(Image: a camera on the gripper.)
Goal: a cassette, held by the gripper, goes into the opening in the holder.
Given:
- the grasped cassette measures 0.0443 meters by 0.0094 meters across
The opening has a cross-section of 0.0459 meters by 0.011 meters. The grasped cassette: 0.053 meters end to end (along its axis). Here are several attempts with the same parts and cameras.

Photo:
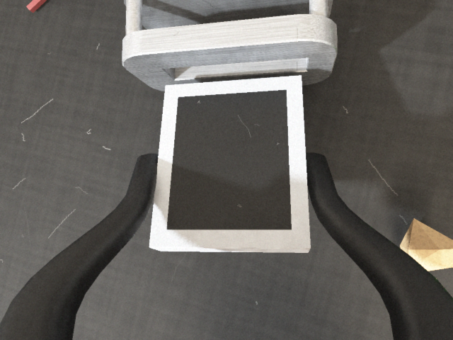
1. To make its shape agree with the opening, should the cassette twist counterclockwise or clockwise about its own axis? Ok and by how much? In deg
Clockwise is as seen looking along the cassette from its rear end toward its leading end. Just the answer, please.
2 degrees counterclockwise

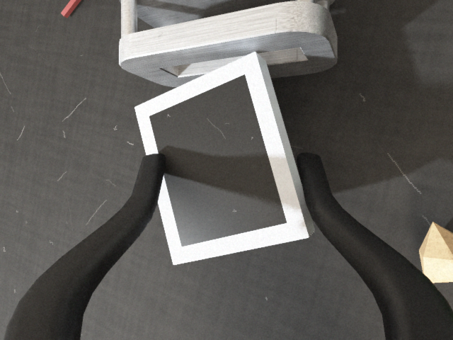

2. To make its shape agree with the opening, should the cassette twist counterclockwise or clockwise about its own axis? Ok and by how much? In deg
1 degree clockwise

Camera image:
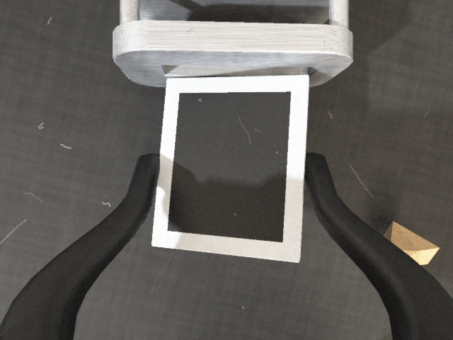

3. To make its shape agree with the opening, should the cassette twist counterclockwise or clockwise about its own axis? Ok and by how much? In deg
18 degrees clockwise

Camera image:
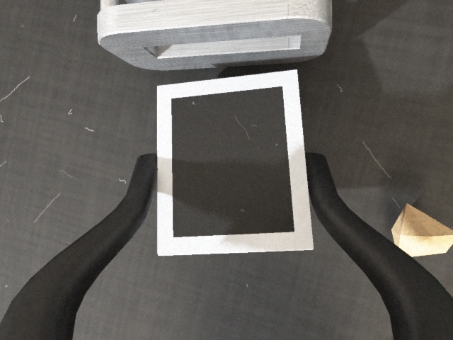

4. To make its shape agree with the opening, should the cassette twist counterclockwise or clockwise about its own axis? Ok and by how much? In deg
2 degrees counterclockwise

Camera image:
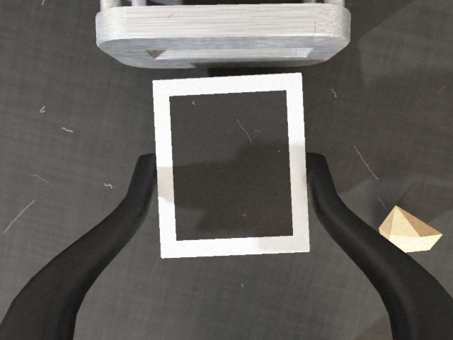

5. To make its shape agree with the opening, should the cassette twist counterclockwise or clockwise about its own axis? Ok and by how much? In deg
0 degrees

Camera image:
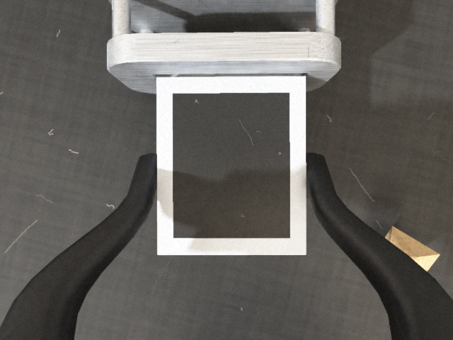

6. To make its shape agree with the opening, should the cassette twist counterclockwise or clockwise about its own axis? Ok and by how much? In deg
0 degrees

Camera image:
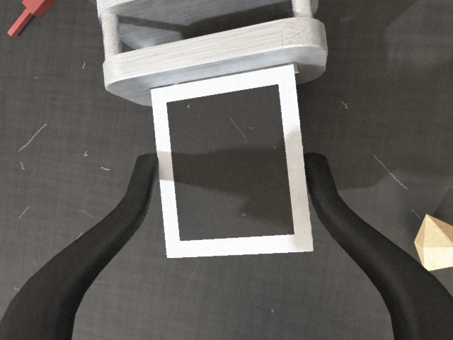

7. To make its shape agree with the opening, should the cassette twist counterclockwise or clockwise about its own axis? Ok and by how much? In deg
0 degrees
